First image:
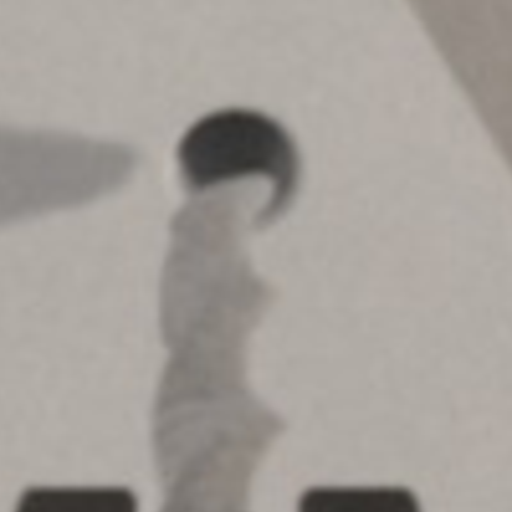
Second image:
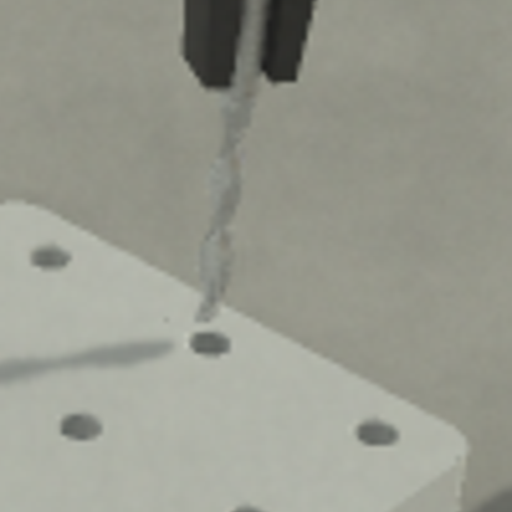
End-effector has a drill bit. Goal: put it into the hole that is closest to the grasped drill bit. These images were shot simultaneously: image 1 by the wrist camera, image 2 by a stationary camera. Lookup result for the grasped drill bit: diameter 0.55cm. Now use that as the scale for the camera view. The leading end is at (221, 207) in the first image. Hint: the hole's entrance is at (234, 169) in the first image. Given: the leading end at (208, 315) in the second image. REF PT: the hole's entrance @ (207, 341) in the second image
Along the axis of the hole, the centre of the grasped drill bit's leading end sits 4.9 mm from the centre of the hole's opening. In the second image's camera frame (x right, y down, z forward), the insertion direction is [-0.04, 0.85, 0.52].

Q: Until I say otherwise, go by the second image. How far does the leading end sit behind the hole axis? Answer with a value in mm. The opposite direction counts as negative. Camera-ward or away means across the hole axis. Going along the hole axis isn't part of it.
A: 0
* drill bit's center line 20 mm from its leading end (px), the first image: (220, 377)
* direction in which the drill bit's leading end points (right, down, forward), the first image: [0.01, -0.36, 0.93]
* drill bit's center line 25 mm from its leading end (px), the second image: (227, 169)
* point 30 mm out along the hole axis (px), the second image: (231, 167)
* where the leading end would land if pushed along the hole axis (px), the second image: (204, 342)
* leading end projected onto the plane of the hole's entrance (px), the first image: (221, 172)
